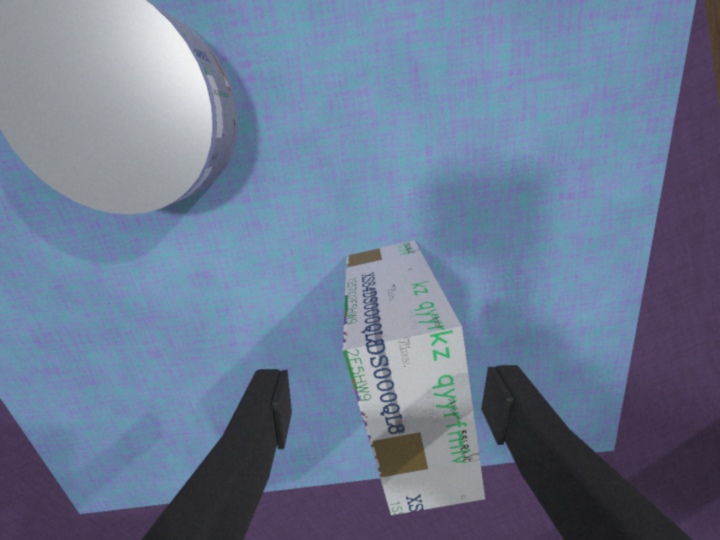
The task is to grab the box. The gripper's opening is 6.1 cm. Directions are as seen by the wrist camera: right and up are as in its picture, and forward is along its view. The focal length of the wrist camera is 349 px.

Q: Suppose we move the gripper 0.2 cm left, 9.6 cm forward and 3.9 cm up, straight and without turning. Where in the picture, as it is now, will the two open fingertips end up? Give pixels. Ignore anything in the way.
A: (319, 267) and (422, 266)

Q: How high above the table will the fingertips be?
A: -0.4 cm

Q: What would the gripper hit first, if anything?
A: The box

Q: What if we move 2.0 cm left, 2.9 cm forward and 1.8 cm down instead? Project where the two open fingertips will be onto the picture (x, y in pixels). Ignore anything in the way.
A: (255, 412) and (408, 409)

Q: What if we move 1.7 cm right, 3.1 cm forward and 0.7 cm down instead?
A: (349, 381) and (499, 378)
